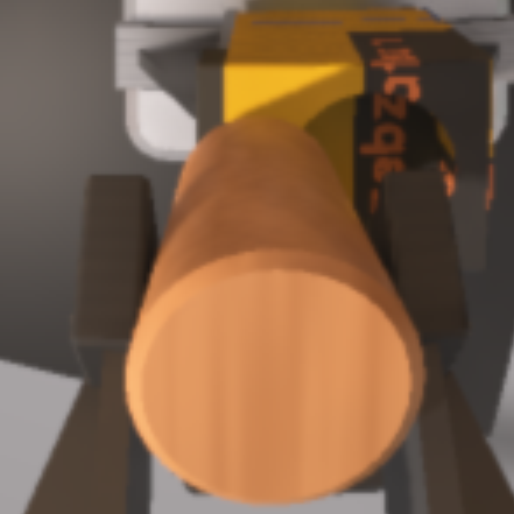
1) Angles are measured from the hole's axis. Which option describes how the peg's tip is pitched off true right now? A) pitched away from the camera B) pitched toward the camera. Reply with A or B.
A

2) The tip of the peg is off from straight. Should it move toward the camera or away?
toward

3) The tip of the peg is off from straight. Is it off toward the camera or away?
away

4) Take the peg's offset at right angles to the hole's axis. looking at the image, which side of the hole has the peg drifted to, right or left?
left

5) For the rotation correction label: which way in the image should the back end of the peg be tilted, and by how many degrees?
Left, 2°
